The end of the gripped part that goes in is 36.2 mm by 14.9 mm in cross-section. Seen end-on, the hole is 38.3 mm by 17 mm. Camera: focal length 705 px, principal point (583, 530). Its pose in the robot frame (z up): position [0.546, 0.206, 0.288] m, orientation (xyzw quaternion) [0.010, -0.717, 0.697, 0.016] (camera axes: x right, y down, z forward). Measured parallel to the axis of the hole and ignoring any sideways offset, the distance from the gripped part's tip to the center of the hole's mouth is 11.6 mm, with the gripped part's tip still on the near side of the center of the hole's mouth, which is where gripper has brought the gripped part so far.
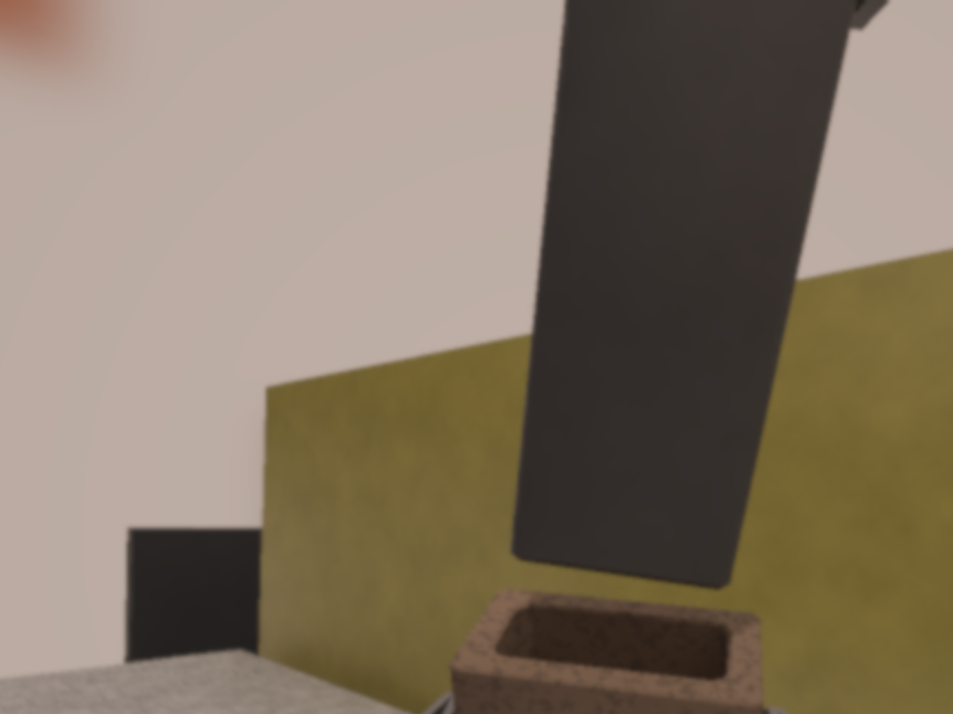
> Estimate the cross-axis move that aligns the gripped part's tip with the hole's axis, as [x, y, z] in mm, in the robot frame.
[1.0, 5.5, -2.2]
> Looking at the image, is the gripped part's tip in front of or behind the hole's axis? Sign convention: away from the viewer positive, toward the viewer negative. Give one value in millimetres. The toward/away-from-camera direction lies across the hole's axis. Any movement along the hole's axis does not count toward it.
+6
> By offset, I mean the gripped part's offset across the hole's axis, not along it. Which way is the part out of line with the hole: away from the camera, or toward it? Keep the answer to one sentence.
It is out of line away from the camera.
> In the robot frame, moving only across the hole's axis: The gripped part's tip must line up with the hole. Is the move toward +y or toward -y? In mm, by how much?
+y, 5 mm
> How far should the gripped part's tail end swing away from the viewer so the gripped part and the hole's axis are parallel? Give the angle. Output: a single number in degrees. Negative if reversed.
-3.9
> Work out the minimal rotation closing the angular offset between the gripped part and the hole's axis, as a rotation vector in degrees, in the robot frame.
[-4, 7, -3]
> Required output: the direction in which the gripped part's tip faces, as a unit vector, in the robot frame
[0.09, -0.31, -0.95]
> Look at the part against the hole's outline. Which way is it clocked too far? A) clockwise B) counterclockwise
B
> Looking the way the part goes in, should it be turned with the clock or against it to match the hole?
With it
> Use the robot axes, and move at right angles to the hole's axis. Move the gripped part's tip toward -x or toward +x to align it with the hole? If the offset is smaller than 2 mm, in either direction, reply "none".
none
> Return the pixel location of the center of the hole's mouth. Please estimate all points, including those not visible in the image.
(613, 638)
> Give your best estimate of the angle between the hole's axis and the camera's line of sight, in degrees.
58.0 degrees
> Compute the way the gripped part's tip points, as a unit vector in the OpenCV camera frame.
[-0.13, 0.93, 0.34]
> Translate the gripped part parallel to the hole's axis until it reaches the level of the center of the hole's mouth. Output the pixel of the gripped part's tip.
(618, 620)
